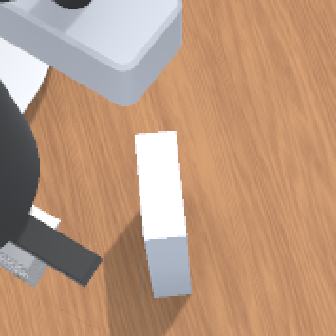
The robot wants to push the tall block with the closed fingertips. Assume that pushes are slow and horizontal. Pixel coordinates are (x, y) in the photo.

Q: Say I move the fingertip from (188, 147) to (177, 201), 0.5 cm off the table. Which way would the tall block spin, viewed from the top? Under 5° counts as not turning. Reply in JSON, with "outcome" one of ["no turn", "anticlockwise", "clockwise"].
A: {"outcome": "no turn"}
